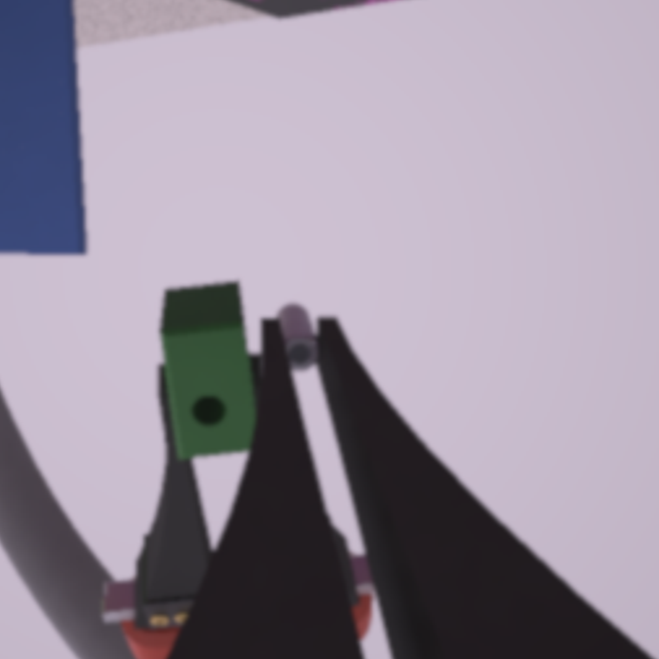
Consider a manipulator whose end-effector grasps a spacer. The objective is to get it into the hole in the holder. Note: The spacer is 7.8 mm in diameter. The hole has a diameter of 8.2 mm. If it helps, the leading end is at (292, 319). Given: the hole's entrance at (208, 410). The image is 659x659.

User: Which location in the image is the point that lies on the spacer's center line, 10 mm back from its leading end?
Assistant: (296, 336)
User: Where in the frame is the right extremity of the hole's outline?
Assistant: (226, 408)
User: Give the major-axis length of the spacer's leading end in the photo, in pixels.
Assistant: 35 px
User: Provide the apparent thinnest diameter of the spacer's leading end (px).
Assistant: 32 px
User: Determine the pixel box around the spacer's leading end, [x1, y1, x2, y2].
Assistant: [275, 303, 310, 336]
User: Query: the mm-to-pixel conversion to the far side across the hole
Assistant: 3.7
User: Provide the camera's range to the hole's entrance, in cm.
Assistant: 18.7 cm
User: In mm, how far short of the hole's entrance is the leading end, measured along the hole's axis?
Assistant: 2.5 mm
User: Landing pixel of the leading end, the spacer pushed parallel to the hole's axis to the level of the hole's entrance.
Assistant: (291, 315)
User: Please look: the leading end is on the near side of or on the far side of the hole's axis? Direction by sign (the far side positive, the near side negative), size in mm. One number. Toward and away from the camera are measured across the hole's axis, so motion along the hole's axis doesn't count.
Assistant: -21.6
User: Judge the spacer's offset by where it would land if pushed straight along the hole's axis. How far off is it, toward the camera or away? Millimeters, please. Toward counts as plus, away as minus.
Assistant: +21.6 mm
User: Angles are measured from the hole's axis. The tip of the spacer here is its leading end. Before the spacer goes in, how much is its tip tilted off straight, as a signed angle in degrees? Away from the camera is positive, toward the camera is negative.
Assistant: +3°
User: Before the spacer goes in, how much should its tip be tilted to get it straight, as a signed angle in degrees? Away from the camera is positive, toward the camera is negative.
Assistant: -3°
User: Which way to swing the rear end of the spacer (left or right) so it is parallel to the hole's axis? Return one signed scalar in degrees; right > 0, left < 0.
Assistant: 2
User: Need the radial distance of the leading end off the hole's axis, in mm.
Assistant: 30.7 mm
